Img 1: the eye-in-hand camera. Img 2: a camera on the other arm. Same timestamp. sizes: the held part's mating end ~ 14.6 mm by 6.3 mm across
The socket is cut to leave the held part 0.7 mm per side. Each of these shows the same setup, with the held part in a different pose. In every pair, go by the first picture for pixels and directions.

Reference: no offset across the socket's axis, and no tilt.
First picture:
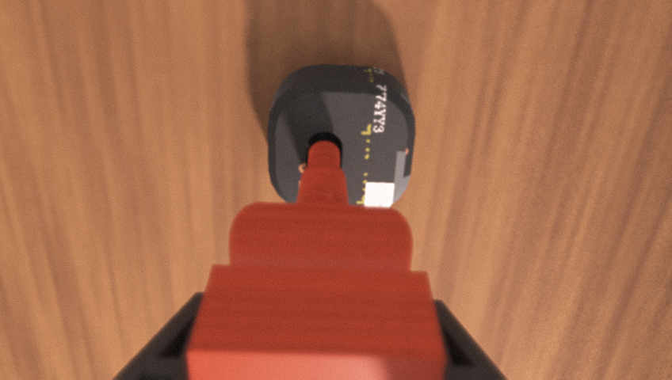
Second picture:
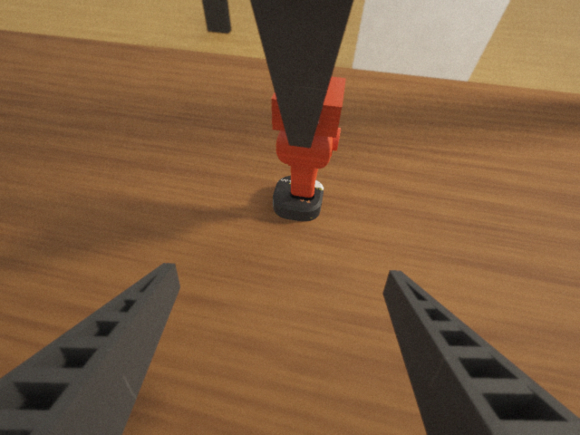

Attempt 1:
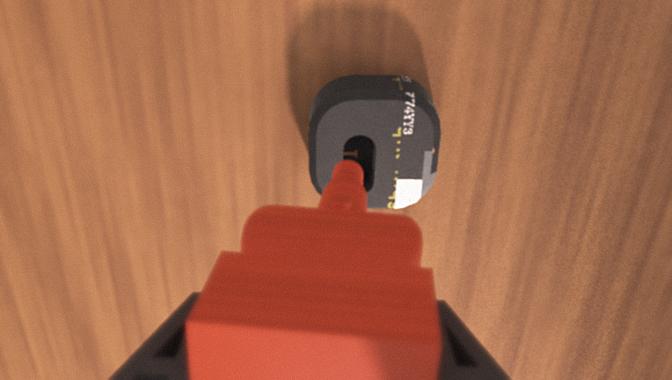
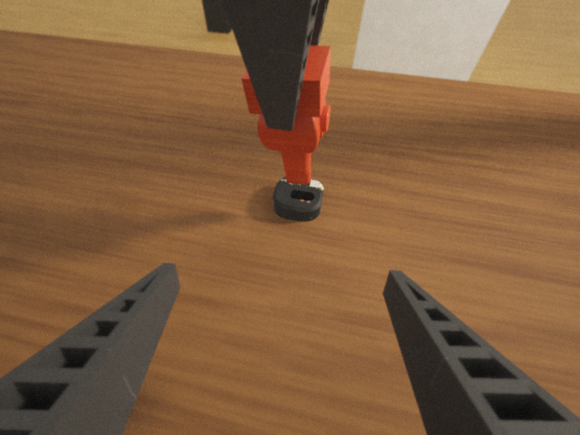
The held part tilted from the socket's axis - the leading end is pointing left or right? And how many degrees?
right, 4.5°
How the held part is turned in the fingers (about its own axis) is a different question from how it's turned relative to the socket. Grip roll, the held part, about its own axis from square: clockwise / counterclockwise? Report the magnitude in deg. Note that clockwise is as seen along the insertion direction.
clockwise, 0.2°
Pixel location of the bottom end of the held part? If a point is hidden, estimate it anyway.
(347, 190)
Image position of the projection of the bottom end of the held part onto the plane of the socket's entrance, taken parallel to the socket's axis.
(345, 156)
